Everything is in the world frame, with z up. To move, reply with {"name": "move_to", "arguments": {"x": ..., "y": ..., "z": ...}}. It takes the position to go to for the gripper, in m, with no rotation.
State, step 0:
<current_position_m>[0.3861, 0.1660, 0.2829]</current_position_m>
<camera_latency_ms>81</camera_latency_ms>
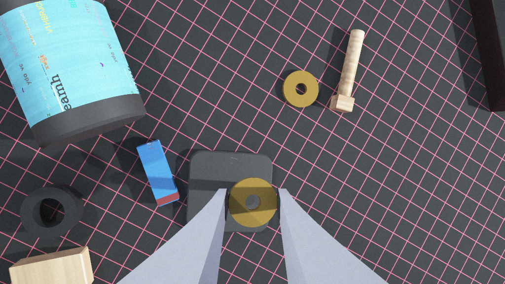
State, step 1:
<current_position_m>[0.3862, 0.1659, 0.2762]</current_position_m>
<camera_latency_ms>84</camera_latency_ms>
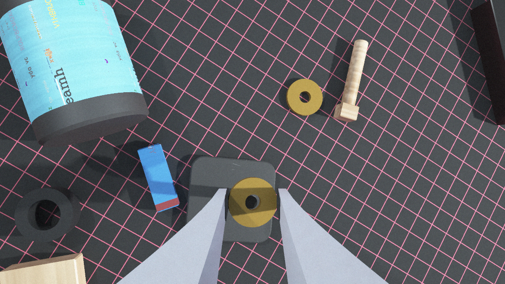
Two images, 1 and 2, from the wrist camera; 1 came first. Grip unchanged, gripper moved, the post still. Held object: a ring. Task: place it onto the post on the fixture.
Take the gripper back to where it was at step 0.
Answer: {"name": "move_to", "arguments": {"x": 0.3861, "y": 0.1660, "z": 0.2829}}
